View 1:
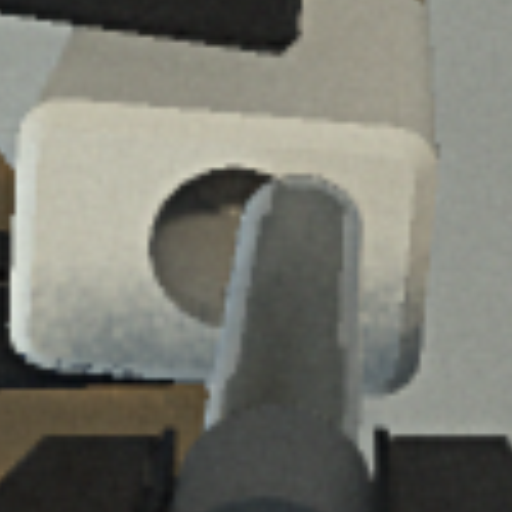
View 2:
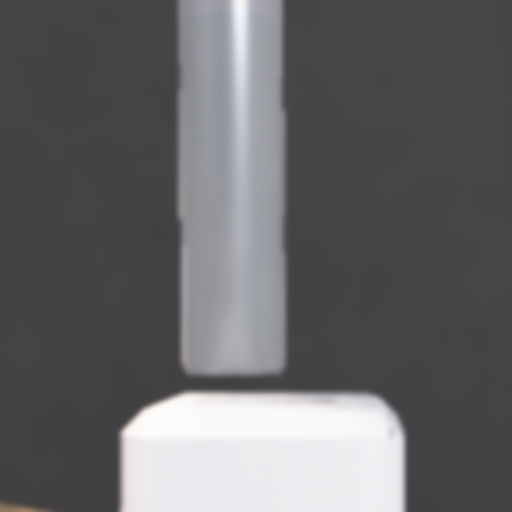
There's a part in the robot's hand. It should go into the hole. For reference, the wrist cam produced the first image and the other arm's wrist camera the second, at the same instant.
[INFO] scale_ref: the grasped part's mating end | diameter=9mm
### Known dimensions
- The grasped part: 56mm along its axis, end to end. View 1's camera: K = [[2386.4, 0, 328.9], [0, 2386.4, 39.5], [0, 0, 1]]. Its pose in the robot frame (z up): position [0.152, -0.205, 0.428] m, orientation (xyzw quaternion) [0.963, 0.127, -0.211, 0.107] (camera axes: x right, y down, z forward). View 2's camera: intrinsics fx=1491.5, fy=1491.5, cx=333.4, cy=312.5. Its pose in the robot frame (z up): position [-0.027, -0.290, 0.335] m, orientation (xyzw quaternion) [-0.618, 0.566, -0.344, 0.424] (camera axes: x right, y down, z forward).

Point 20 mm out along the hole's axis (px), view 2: [263, 167]
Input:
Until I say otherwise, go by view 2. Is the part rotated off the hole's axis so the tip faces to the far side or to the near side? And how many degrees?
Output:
0 degrees
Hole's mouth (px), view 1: [234, 249]
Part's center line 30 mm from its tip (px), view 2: [230, 35]
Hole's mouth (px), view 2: [263, 402]
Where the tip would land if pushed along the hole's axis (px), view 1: [303, 218]
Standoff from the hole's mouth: 2 mm
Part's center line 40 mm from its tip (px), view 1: [278, 459]
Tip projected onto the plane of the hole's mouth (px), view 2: [234, 399]
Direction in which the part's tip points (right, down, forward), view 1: [0.02, -0.25, 0.97]
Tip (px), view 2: [234, 373]
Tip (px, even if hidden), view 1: [301, 229]
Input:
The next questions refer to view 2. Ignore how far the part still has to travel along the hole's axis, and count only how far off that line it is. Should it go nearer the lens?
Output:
Yes
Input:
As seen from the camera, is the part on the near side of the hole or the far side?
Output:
far
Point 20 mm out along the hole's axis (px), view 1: [214, 353]
